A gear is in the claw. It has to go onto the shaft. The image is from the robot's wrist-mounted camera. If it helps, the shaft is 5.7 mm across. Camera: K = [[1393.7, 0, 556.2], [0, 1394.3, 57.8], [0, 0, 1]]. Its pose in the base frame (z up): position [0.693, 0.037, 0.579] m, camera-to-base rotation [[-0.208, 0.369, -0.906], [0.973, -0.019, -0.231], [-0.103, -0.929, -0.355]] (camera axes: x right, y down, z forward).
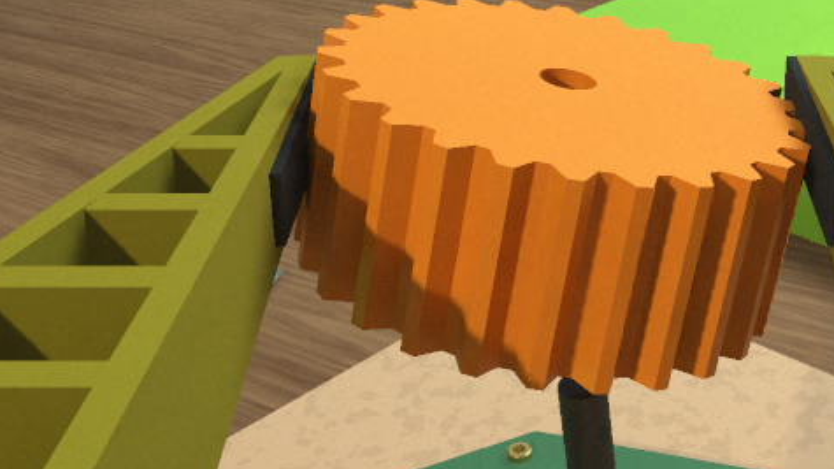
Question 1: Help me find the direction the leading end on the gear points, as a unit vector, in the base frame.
[0.09, -0.26, -0.96]
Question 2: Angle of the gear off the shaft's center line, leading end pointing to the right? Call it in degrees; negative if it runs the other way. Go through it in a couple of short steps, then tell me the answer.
Leading end at (533,258)
20 mm back along its center line: (565,94)
If it were straight, that would be at (513,94)
The difference has a component of 51.2 px to the right
At about 9.32 px/mm, that's 51.2 / 9.32 = 5.5 mm
Its top leans asin(5.5 / 20) = 16° that way, so its leading end points to the left
=> -16
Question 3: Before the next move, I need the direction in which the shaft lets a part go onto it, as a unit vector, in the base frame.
[0.00, 0.00, -1.00]
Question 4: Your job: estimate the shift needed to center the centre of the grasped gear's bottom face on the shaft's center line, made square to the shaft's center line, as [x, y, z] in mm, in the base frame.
[1.2, 4.2, 0.0]
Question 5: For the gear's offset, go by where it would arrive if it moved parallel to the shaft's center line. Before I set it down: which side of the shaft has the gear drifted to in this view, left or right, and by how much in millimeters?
Left, 3.7 millimeters
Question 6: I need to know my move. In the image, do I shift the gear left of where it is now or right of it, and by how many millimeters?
Right of it, 3.7 mm
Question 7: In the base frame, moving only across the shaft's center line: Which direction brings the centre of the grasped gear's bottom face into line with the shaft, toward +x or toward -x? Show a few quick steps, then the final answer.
Move to the right ≈ 3.7 mm, along [-0.27, 0.96, 0.00]
Move away from the viewer ≈ -2.3 mm, along [-0.96, -0.27, 0.00]
x: 3.7 × -0.27 + -2.3 × -0.96 = 1.2 mm
=> +x
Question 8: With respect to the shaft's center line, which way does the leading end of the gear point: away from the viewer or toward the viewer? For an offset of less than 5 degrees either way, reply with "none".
none
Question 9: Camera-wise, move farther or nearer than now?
Nearer
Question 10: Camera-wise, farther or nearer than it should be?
Farther
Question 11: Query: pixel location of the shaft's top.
(581,382)
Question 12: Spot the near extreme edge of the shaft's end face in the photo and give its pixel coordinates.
(583,396)
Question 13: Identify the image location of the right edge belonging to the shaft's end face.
(606,378)
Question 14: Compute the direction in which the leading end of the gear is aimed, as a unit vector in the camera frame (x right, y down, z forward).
[-0.17, 0.93, 0.32]
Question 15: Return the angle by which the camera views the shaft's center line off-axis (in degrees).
56
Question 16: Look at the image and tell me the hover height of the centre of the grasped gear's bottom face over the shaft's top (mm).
15.3
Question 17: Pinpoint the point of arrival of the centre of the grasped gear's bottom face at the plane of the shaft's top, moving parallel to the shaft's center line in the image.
(548,374)
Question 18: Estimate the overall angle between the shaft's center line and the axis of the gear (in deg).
16
